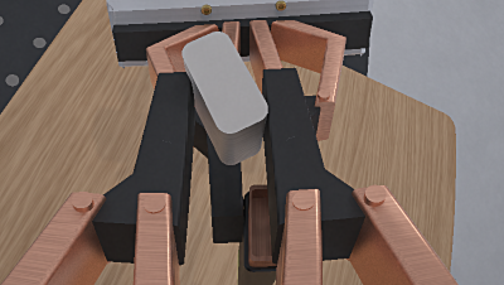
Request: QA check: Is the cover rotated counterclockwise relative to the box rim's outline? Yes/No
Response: Yes

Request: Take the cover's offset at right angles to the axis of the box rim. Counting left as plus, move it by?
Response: -14.0 mm

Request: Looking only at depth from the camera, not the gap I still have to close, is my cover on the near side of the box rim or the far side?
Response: It's on the far side.

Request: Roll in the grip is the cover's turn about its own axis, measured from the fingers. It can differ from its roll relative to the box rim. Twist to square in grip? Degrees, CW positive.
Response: +25°

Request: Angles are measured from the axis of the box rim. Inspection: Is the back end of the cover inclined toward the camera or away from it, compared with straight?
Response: The back end is inclined 9° toward the camera.

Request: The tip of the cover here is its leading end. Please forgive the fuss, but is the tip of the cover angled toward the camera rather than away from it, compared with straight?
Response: No
